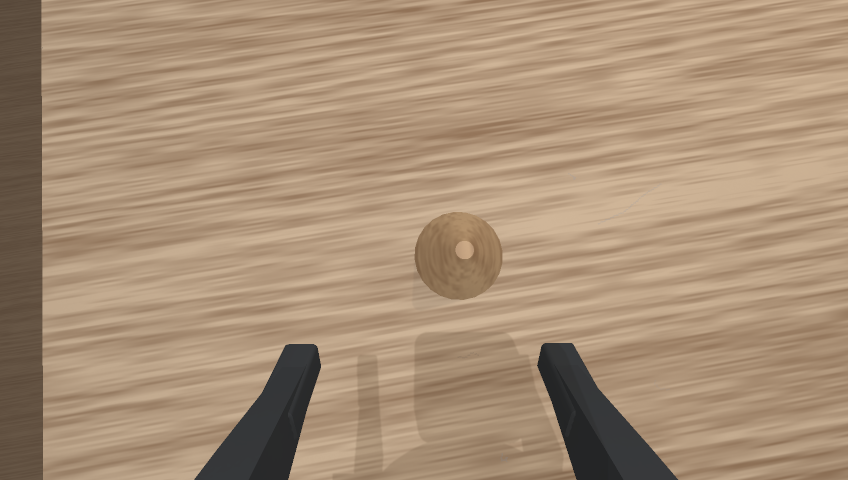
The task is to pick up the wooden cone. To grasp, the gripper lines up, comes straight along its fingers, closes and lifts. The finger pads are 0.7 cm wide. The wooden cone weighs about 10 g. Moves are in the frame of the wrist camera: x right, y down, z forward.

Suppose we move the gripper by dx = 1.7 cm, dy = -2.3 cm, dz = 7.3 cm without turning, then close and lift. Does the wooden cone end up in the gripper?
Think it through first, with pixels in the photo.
Open fingertips: [399, 259] and [521, 259]
Their height above the table: 1.2 cm
Way in: clear.
The fingers overlap it by 1.0 cm from their tips.
They meet a corner or a slope.
That's too steep for friction to hold.
Answer: No

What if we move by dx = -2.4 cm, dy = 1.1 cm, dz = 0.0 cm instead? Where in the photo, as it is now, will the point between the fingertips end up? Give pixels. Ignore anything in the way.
[344, 393]

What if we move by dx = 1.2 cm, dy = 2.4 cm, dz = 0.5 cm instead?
[471, 431]

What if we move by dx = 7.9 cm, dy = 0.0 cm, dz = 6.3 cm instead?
[595, 308]

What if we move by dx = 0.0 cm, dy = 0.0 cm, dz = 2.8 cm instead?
[428, 328]
